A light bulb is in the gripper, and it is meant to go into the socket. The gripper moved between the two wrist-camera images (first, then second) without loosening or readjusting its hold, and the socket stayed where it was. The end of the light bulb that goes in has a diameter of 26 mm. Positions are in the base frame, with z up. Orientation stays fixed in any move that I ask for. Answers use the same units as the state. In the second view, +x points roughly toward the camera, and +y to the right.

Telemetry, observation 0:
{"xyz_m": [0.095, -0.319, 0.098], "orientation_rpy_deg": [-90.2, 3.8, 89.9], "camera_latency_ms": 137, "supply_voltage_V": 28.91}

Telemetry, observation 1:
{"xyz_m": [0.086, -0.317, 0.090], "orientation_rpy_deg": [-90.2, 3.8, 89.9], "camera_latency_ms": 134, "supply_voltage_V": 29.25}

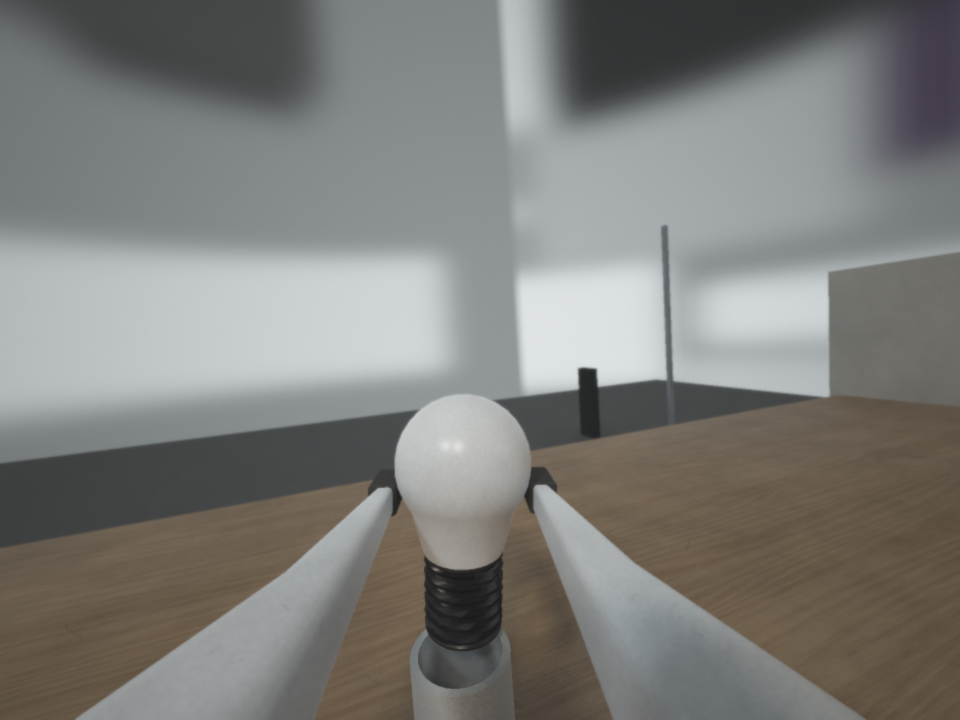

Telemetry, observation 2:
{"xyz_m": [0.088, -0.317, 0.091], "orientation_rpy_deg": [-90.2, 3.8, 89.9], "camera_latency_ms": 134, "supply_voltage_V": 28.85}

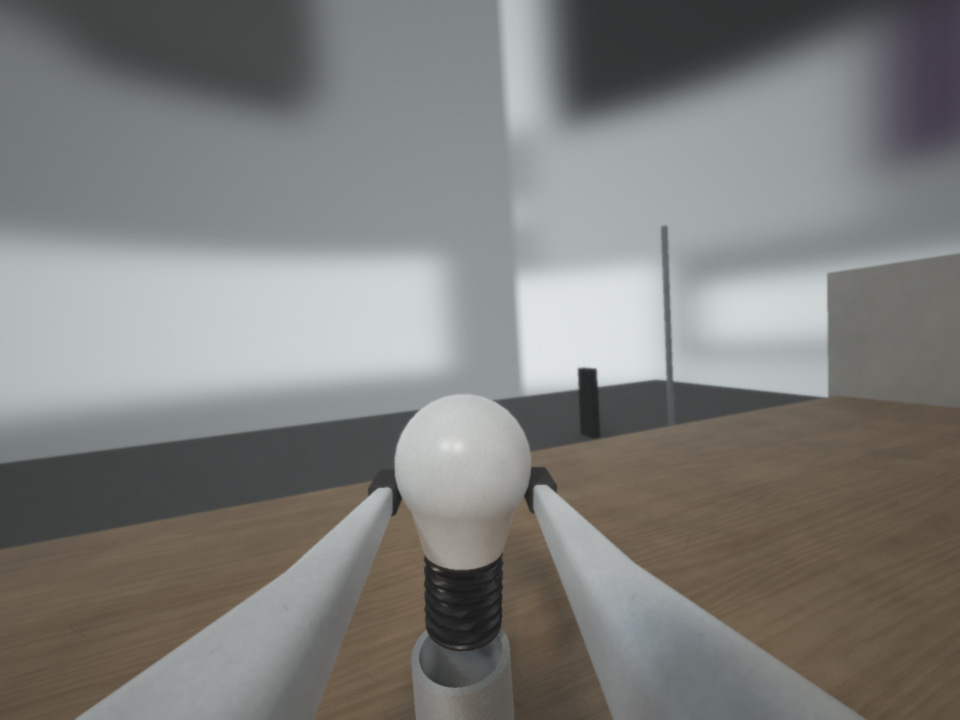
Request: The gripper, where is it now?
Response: [0.088, -0.317, 0.091]

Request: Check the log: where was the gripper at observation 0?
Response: [0.095, -0.319, 0.098]

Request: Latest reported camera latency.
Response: 134 ms

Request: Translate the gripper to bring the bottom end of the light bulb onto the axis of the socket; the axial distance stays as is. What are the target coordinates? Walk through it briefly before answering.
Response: Now at [0.088, -0.317, 0.091]
Move by [0.001, -0.002, 0.000]
x: 0.088 + 0.001 = 0.089
y: -0.317 - 0.002 = -0.319
z: 0.091 + 0.000 = 0.091
So: [0.089, -0.319, 0.091]

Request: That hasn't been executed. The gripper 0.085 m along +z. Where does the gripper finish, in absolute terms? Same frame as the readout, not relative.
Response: [0.088, -0.317, 0.176]
